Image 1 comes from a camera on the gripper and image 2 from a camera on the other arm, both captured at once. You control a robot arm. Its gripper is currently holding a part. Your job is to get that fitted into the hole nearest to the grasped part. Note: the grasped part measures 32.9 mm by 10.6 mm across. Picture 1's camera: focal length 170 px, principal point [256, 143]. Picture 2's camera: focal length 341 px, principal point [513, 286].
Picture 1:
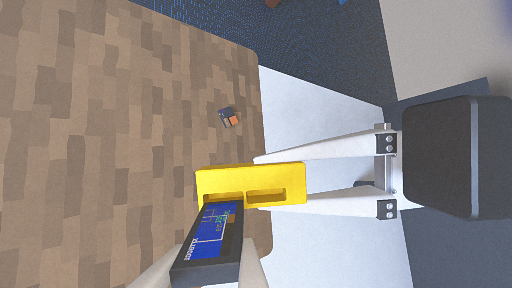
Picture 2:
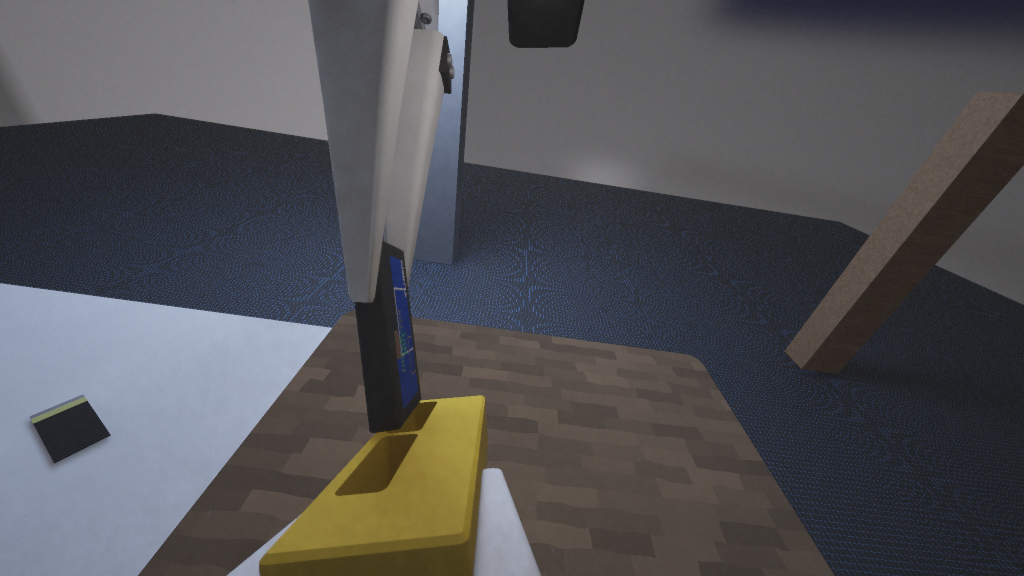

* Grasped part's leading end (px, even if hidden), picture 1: [224, 206]
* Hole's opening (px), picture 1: [223, 199]
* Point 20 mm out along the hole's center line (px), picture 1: [219, 210]
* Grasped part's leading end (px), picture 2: [398, 414]
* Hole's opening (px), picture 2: [415, 415]
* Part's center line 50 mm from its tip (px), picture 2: [383, 282]
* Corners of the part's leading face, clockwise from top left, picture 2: [398, 403], [420, 400], [399, 429], [370, 433]
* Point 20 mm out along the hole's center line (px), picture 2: [412, 361]
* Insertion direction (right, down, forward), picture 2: [0.07, 1.00, -0.05]
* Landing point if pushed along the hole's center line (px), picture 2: [398, 416]
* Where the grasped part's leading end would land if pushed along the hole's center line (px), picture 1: [224, 206]

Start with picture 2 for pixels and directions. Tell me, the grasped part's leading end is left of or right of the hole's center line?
Left

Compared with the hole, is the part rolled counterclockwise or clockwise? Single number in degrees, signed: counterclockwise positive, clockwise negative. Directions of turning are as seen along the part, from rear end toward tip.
0

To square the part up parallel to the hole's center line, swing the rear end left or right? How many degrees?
Right, 4 deg

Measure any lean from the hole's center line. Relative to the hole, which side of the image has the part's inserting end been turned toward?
Right

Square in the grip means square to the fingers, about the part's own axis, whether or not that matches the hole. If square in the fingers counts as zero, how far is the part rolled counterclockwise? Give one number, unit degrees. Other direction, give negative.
0
